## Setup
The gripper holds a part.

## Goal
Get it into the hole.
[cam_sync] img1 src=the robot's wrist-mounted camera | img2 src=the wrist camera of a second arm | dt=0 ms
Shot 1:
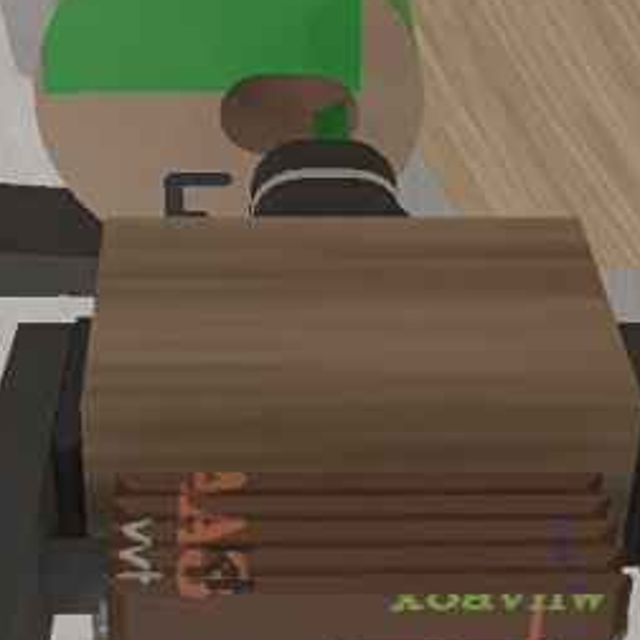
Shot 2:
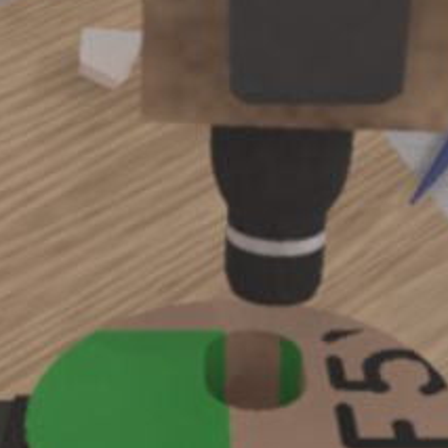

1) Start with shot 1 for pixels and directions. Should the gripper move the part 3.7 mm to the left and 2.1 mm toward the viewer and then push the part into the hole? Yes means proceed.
Yes. It's already straight, so go ahead.
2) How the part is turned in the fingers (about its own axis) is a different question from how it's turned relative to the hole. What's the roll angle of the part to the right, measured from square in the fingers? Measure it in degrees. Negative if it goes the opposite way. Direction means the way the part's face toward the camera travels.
1.4
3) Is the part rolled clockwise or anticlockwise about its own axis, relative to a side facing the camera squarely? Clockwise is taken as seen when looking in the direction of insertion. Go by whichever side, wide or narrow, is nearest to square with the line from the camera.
Clockwise
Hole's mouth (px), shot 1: (289, 114)
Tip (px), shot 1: (322, 174)
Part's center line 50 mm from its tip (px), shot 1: (357, 541)
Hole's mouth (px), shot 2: (254, 368)
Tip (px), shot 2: (271, 276)
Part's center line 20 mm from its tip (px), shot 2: (281, 110)
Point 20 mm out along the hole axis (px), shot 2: (257, 207)
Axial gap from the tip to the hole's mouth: 9.6 mm
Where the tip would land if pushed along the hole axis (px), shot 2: (270, 350)
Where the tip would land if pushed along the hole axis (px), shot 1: (320, 129)
